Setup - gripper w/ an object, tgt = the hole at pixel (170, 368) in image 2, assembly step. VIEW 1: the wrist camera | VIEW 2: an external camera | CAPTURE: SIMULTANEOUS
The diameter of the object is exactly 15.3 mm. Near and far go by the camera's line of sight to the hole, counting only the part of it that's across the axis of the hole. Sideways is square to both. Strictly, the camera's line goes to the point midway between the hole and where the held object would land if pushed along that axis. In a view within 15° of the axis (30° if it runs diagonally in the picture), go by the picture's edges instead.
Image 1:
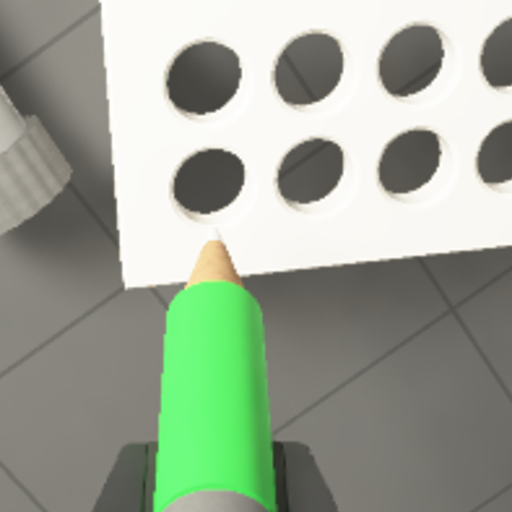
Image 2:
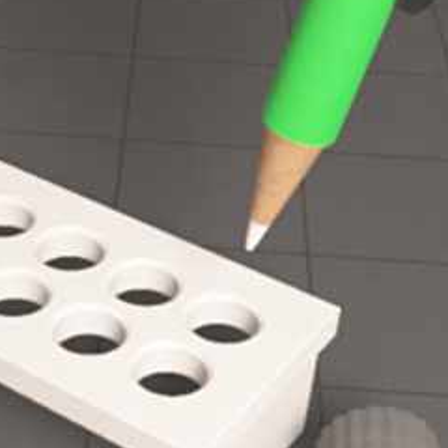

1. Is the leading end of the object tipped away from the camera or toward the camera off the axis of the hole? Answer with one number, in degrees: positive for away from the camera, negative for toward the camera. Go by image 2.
-2

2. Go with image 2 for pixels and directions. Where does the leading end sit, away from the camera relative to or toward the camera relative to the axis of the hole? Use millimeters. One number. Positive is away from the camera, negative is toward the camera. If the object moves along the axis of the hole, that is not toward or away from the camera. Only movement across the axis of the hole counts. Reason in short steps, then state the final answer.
Image 2: leading end at (248, 248), hole at (170, 368)
Image 1: leading end at (214, 230), hole at (208, 84)
Let g be the gap along the axis, d the offset away from image 2's camera, and s the offset to the right in image 2
s ≈ 13.6 mm
In image 2 it looks 26.5 mm out along the axis: 0.75 g + 0.66 d - 0.02 s = 26.5
In image 1 it looks 21.8 mm out along the axis: 0.28 g + 0.96 d - 0.08 s = 21.8
Solving: g = 19.8 mm, d = 18.1 mm
=> 18.1

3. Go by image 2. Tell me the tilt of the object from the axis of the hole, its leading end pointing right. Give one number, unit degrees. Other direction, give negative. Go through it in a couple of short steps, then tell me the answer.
Leading end at (248, 248)
50 mm back along its center line: (336, 32)
If it were straight, that would be at (278, 25)
The difference has a component of 58.8 px right
At about 5.49 px/mm, that's 58.8 / 5.49 = 10.7 mm
Its rear end leans asin(10.7 / 50) = 12° that way, so its leading end points left
=> -12
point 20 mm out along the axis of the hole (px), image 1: (227, 110)
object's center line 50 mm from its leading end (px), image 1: (214, 396)
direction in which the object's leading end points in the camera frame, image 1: [0.00, -0.47, 0.88]
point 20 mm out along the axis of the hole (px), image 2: (177, 293)
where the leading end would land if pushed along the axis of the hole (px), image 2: (239, 321)
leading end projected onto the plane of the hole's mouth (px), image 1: (197, 195)

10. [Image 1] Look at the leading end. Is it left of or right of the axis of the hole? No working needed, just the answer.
left

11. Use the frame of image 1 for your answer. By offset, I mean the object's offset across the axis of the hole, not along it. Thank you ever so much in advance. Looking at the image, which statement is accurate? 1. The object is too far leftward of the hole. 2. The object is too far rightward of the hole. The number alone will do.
1

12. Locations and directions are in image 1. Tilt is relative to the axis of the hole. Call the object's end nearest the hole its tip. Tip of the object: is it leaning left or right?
Right.

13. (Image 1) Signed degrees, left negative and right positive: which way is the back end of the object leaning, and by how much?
-12°
